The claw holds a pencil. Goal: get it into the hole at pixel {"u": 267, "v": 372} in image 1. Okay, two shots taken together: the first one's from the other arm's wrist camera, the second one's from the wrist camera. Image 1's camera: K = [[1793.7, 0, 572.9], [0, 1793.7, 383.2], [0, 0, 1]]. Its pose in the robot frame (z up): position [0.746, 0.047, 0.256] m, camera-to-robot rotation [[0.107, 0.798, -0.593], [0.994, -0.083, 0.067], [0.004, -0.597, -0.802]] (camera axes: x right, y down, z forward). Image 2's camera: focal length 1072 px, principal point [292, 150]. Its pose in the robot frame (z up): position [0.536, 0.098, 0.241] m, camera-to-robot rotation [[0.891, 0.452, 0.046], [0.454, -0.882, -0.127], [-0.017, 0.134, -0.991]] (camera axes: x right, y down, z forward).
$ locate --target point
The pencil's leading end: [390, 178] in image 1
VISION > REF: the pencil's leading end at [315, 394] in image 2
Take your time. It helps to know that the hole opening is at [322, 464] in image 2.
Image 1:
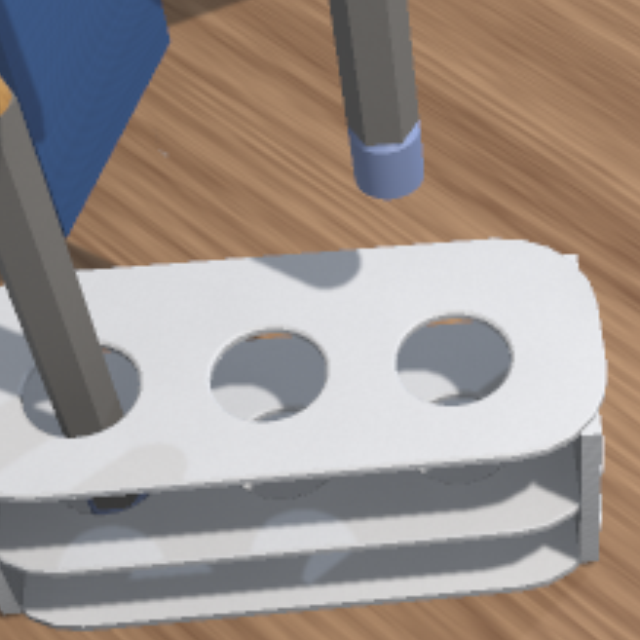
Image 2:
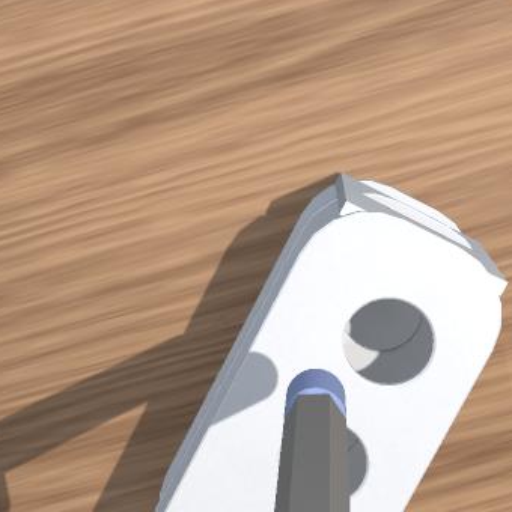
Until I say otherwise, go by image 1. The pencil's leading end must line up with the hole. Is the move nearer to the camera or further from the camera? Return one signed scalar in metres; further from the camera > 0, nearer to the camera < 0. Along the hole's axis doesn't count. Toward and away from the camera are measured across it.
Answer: -0.0103
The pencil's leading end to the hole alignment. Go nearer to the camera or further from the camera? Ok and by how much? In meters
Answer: 0.0103 m nearer
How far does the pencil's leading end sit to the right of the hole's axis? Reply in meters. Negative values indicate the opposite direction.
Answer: 0.0221
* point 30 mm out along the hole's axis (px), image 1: [238, 240]
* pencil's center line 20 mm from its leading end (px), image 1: [377, 75]
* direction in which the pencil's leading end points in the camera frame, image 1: [0.00, 0.61, 0.79]
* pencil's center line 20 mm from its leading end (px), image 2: [314, 442]
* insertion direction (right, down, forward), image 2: [0.02, -0.13, 0.99]
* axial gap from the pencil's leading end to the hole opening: 0.0268 m
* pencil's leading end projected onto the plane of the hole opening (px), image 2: [315, 345]
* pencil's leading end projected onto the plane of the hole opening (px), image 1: [403, 297]
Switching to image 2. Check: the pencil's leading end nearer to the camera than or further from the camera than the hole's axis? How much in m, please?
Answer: 0.0244 m nearer
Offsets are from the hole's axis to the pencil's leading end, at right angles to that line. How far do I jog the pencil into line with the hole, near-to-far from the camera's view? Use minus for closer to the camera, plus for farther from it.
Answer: +24.4 mm
